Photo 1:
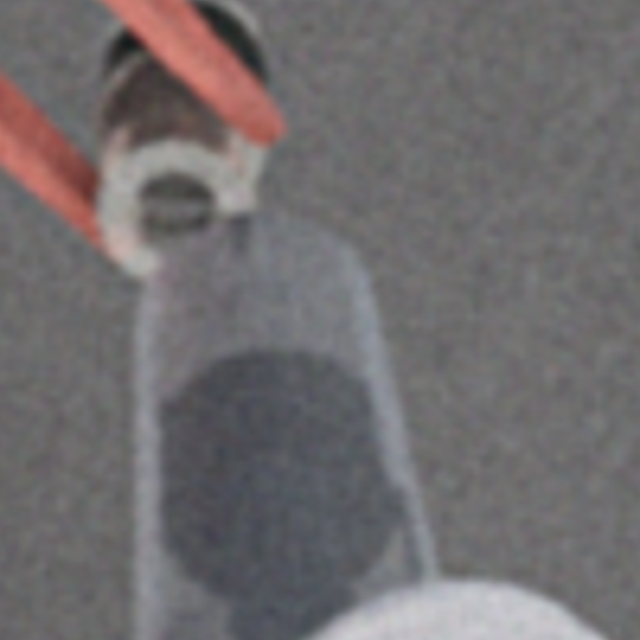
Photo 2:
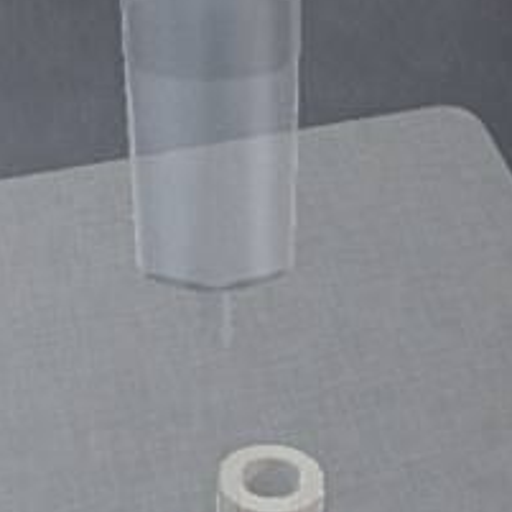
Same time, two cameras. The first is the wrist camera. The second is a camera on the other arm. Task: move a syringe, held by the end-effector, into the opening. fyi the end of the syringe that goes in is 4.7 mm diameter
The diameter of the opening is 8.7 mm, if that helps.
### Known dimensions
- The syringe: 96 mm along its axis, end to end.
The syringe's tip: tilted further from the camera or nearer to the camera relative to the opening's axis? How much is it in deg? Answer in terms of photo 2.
2° nearer

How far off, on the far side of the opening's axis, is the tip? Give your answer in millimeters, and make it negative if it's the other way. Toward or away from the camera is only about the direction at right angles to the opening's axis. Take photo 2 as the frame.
1.9

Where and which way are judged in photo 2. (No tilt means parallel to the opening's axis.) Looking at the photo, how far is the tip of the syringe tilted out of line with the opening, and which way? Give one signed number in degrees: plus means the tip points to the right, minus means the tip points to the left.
2°

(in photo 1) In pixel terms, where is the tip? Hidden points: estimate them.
(250, 262)

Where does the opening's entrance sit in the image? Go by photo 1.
(174, 214)

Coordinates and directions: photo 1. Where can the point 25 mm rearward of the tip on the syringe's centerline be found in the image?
(265, 393)

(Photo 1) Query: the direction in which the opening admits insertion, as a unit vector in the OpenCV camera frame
[0.02, -0.31, 0.95]

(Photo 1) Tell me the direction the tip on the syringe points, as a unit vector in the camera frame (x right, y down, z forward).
[-0.02, -0.31, 0.95]

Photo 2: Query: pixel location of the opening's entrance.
(270, 477)

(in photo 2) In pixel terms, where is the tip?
(217, 342)

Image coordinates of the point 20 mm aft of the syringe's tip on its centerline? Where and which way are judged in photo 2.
(214, 192)

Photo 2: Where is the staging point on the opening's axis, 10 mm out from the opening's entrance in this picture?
(274, 416)

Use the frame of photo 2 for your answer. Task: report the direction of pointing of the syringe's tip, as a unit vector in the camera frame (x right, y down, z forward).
[0.01, 0.89, 0.46]

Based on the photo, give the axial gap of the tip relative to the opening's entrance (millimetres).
19.7

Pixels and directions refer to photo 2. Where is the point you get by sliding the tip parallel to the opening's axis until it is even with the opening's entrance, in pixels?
(214, 466)

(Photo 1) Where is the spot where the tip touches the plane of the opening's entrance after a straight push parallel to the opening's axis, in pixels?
(250, 179)
